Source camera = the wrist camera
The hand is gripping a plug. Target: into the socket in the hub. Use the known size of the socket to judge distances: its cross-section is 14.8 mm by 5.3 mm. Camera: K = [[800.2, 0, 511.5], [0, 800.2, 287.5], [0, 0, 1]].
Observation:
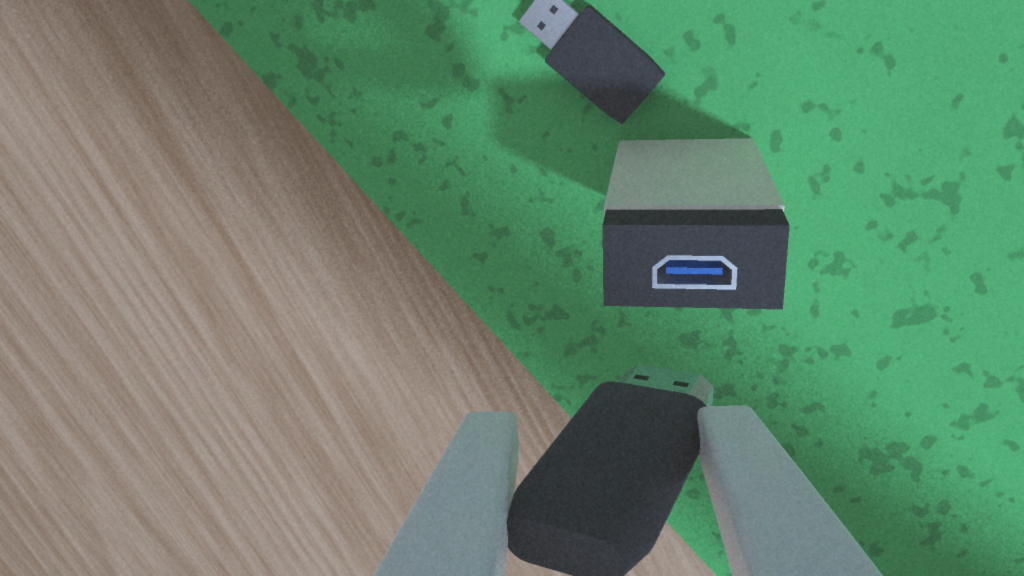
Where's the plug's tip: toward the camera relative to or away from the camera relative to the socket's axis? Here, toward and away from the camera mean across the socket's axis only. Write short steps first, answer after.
Tip at (669, 381), socket at (694, 272)
Gap along the axis ≈ 42.0 mm
Pushed straight in, it lands at (668, 280)
Its miss has a component of 6.8 px away from the camera
Scale that way ≈ 4.56 px/mm
Offset = 6.8 / 4.56 = 1.5 mm
So: Away
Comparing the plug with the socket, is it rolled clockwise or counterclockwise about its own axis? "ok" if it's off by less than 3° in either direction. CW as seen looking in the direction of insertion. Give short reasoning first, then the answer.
Across its tip, its midline runs from (626, 374) to (713, 388)
Matched to the socket, that would run from (626, 373) to (713, 389)
So it's rolled about 1° counterclockwise
So: ok
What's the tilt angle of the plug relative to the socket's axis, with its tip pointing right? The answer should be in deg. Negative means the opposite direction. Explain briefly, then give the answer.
Tip at (669, 381)
30 mm back along its center line: (600, 489)
If it were straight, that would be at (670, 500)
The difference has a component of 69.9 px left
At about 8.1 px/mm, that's 69.9 / 8.1 = 8.6 mm
Its back end leans asin(8.6 / 30) = 17° that way, so its tip points right
So: 17
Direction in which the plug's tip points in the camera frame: [0.45, -0.36, 0.82]
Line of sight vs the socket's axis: 22°
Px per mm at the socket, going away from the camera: 4.6
